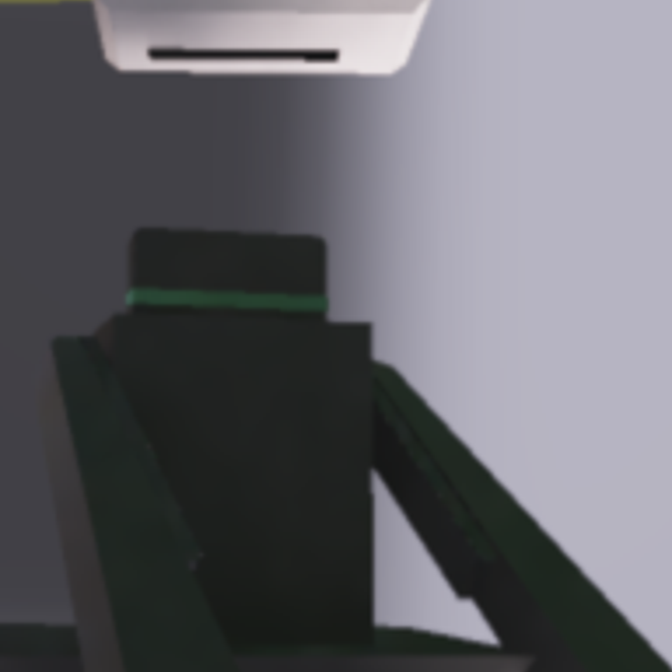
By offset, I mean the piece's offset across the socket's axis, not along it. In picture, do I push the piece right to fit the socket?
Yes
